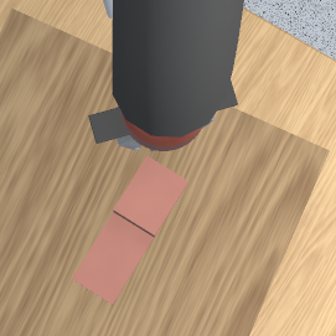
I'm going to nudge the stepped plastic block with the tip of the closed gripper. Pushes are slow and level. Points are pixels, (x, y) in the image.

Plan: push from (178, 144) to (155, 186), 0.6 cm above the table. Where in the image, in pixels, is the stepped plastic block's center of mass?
(136, 220)

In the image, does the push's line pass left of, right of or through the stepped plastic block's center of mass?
Through it

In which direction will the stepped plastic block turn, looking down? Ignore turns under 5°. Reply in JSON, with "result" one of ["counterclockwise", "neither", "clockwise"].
{"result": "neither"}
